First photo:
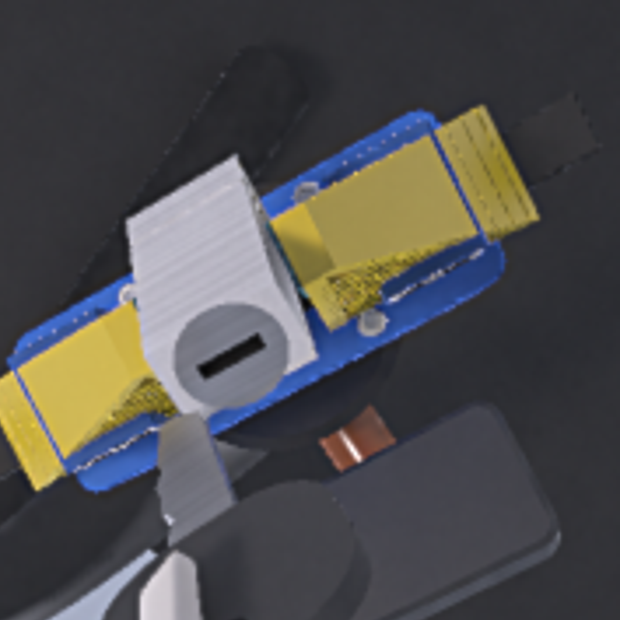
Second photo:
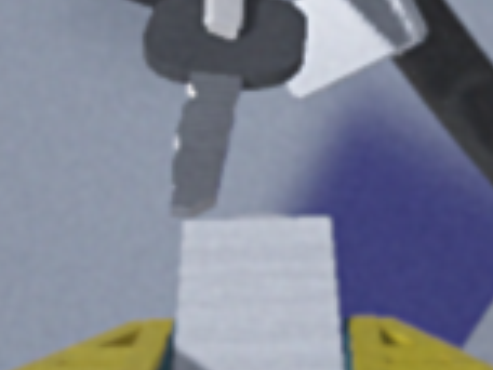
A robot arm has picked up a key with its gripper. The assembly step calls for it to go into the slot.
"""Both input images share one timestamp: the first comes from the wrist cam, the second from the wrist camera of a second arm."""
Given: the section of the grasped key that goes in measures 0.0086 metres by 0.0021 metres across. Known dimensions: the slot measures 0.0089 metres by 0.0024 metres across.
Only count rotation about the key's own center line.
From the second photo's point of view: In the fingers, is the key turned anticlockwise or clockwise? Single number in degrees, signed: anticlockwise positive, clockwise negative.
22

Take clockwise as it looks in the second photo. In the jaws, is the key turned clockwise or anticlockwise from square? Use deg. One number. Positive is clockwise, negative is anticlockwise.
-22

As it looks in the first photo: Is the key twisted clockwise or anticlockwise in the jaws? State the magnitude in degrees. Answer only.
22 degrees clockwise

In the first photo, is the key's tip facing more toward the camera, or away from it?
Away
